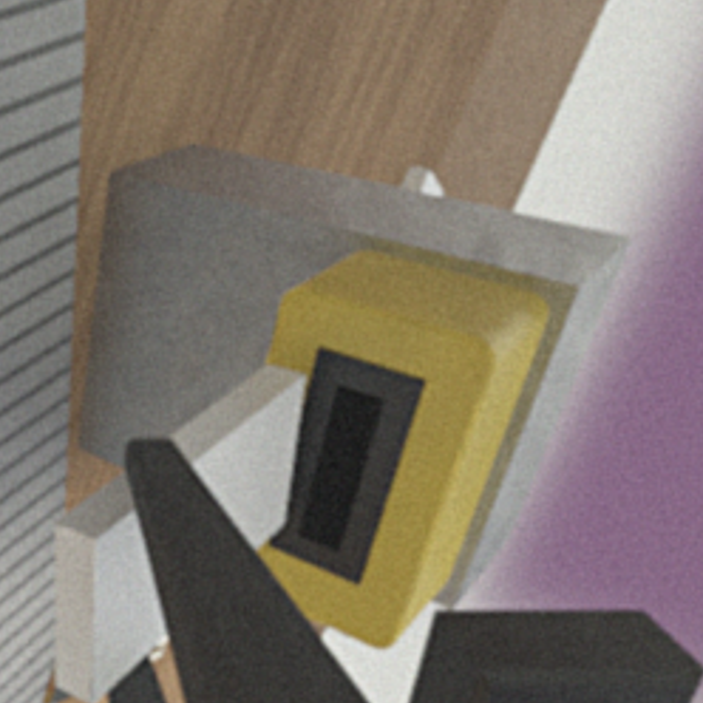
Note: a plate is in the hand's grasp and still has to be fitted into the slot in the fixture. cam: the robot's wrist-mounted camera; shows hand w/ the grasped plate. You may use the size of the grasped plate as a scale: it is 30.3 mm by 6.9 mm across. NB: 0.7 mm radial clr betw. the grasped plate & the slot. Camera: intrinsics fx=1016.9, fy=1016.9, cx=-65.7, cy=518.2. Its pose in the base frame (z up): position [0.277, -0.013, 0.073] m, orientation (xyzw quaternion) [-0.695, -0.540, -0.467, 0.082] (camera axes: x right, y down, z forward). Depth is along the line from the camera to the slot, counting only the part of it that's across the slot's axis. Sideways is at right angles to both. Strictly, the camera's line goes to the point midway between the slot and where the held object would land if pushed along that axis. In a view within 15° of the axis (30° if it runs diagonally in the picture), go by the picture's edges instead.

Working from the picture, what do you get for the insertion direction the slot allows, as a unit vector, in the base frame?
[0.00, 1.00, 0.00]
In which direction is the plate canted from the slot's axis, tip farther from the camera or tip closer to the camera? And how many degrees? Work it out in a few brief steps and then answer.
If it were straight, the plate would be seen about 34° from end-on
It's seen about 37° from end-on
Its tail end leans 37 - 34 = 3° farther from the camera, so its tip points closer to the camera
Answer: 3 degrees closer
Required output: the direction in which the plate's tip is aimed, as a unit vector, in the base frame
[-0.05, 1.00, 0.00]
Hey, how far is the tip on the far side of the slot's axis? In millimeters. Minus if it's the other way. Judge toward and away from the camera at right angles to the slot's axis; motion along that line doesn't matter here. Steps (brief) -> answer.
Tip at (276, 446), slot at (338, 471)
Gap along the axis ≈ 3.7 mm
Pushed straight in, it lands at (285, 438)
Its miss has a component of 16.6 px farther from the camera
Scale that way ≈ 4.9 px/mm
Offset = 16.6 / 4.9 = 3.4 mm
Answer: +3.4
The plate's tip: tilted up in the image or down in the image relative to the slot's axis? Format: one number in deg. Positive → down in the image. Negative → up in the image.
-2
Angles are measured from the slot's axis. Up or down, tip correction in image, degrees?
Down 2°
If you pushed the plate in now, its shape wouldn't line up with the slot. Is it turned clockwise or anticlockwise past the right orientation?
It's turned anticlockwise past it.
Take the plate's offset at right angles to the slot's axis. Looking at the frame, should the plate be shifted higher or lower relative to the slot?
Lower
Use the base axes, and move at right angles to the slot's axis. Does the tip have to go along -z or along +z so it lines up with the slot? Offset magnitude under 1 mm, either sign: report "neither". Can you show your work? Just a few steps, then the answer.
Move down in the image ≈ 10.4 mm, along [0.51, 0.00, 0.86]
Move farther from the camera ≈ -3.4 mm, along [0.86, 0.00, -0.51]
z: 10.4 × 0.86 + -3.4 × -0.51 = 10.7 mm
Answer: +z
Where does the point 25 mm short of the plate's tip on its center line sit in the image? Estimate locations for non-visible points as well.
(204, 507)
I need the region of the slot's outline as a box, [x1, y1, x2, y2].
[297, 383, 385, 553]
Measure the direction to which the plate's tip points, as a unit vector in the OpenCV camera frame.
[0.67, -0.45, 0.59]
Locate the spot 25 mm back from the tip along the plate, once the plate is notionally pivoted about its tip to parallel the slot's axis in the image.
(205, 500)
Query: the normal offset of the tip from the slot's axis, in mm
10.9
